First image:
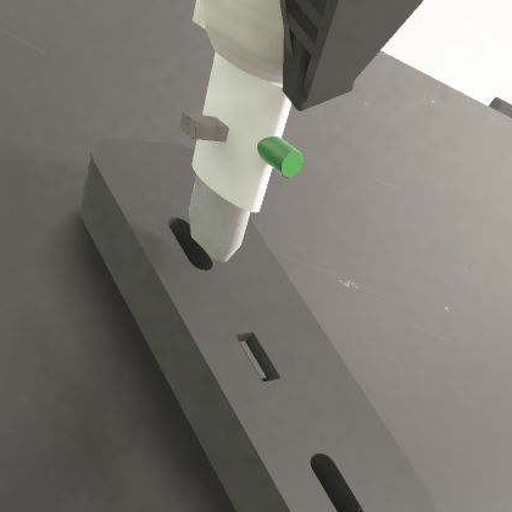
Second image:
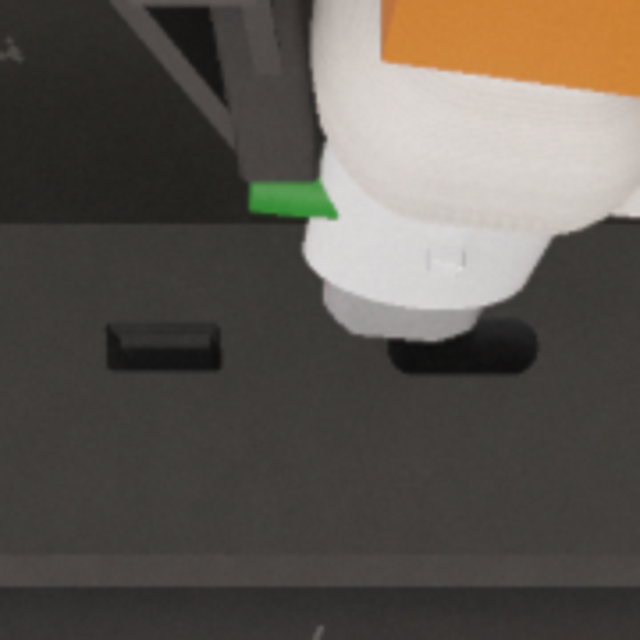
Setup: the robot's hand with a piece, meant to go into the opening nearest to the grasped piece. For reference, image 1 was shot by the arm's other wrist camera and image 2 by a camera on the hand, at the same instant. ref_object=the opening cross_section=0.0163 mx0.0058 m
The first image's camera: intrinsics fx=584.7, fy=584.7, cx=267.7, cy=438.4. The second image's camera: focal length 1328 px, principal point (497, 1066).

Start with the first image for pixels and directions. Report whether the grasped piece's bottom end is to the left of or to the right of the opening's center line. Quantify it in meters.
0.004 m right
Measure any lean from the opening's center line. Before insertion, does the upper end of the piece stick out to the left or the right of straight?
left
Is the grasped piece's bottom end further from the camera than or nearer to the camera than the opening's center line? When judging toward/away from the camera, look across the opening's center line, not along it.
nearer
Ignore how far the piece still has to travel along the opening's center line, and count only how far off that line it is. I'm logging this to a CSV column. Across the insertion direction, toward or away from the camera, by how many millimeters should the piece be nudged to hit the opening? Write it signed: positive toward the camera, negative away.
-6
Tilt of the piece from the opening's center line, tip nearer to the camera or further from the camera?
nearer
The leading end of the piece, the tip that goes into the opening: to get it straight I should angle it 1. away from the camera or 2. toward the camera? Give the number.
1
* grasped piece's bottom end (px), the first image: (209, 247)
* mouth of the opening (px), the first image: (190, 243)
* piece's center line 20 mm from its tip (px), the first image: (233, 150)
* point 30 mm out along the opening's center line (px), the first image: (243, 118)
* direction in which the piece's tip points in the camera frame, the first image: [-0.30, 0.70, 0.65]
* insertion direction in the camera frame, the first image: [-0.42, 0.52, 0.74]
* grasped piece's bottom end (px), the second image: (395, 317)
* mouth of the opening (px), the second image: (462, 346)
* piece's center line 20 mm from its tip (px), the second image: (432, 225)
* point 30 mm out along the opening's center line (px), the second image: (453, 206)
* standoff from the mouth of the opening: 0.005 m
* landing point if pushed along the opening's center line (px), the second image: (399, 338)
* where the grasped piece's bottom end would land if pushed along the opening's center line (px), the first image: (200, 266)
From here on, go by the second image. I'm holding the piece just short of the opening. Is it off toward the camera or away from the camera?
It's off away from the camera.
